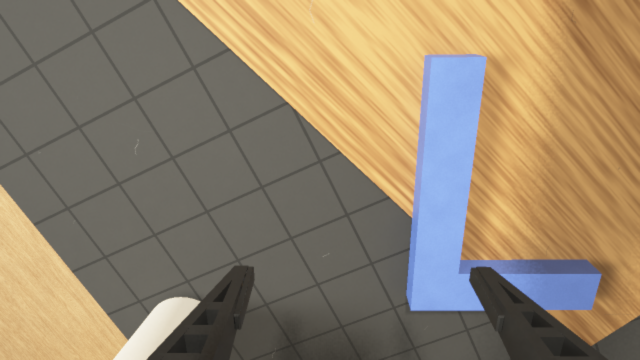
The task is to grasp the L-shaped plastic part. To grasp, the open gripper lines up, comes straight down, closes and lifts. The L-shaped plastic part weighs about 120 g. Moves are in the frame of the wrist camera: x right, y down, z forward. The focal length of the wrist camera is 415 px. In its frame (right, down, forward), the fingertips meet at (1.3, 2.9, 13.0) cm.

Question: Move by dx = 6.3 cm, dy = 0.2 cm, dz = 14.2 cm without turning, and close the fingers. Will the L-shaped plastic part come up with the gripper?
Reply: Yes.

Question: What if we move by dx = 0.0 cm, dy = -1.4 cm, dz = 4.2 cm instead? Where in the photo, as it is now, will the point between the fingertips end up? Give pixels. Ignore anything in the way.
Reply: (351, 216)

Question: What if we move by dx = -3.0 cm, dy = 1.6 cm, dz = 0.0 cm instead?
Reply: (266, 323)

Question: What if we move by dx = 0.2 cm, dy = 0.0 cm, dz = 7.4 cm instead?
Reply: (350, 239)
